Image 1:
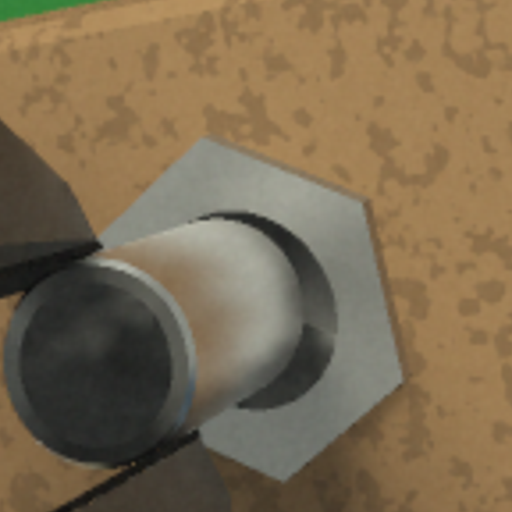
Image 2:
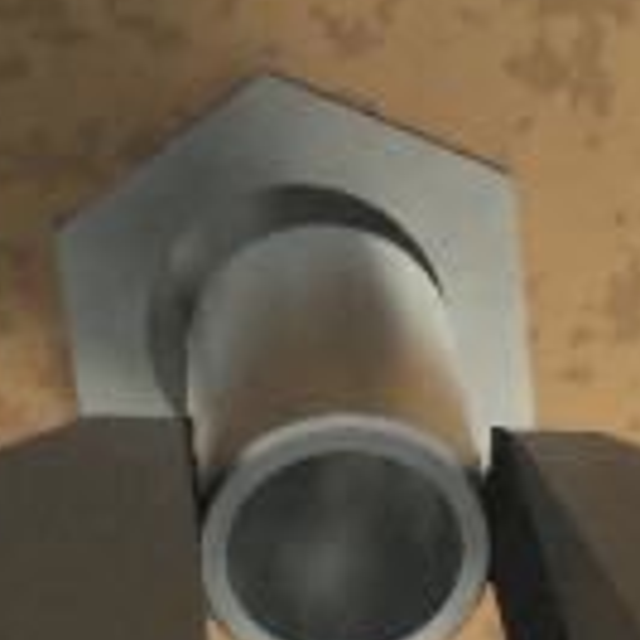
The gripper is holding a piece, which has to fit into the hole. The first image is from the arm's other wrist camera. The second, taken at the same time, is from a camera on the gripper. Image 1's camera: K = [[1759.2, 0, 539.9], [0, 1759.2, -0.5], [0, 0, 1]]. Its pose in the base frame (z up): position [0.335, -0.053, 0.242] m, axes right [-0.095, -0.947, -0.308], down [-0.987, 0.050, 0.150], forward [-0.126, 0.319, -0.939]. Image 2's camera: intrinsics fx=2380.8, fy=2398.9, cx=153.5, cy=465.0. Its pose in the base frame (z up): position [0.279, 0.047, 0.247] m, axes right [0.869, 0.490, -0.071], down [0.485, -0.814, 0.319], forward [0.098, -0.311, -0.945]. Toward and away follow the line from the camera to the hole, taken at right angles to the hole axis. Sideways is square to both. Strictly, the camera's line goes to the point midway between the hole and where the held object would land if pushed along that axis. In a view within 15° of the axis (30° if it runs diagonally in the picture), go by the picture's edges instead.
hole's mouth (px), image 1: (242, 311)
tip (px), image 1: (218, 308)
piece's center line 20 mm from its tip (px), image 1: (106, 359)
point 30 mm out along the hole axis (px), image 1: (24, 458)
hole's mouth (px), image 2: (296, 333)
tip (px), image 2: (318, 347)
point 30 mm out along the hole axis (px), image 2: (286, 519)
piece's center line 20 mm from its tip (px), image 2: (341, 536)
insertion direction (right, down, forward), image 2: [0.07, -0.32, 0.95]
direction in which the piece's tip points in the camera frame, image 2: [0.01, -0.48, 0.88]
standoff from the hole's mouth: 3 mm
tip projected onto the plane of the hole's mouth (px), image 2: (318, 333)
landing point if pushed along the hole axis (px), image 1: (234, 298)
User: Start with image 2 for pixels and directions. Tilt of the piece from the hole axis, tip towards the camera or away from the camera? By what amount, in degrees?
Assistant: towards, 10.2 degrees
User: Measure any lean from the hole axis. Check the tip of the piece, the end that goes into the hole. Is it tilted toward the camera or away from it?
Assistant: Toward the camera
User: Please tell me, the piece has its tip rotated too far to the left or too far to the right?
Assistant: Too far to the left.
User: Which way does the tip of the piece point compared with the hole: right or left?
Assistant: Left
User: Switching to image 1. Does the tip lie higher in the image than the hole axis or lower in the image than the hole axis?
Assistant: higher
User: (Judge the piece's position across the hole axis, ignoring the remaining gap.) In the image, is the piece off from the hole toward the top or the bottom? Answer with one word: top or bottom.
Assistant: top
